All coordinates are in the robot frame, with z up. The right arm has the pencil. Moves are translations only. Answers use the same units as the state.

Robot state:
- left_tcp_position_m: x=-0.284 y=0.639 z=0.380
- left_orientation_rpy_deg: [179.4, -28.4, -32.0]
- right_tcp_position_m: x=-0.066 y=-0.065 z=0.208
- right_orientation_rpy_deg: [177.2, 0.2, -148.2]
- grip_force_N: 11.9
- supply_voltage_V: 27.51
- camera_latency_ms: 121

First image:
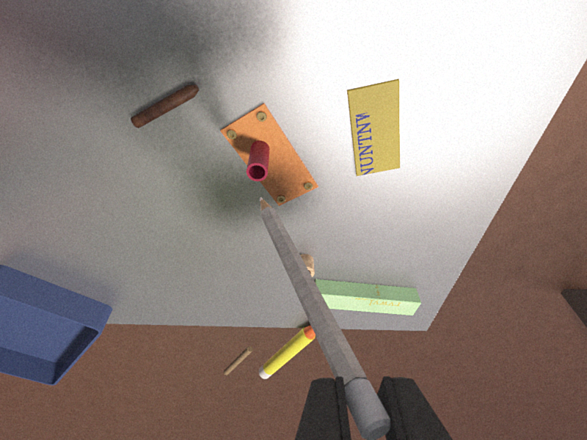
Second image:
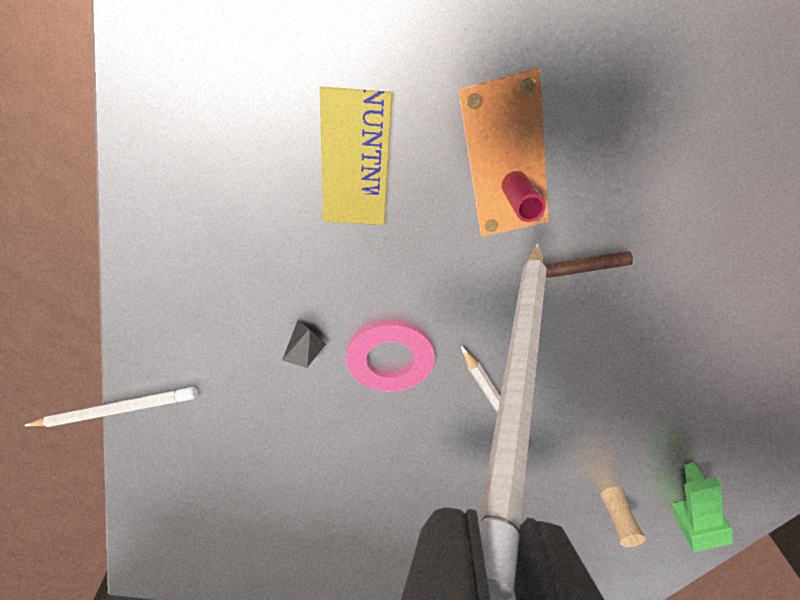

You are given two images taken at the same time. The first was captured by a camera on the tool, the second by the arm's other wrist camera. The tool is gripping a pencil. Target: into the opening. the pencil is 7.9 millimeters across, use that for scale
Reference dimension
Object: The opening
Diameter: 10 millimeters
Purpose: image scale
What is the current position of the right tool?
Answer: x=-0.066 y=-0.065 z=0.208

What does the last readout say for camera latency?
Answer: 121 ms

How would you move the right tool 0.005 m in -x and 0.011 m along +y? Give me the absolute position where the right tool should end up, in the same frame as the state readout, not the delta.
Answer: x=-0.071 y=-0.054 z=0.208

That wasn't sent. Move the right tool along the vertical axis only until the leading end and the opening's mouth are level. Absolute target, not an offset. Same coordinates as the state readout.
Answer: x=-0.066 y=-0.065 z=0.178
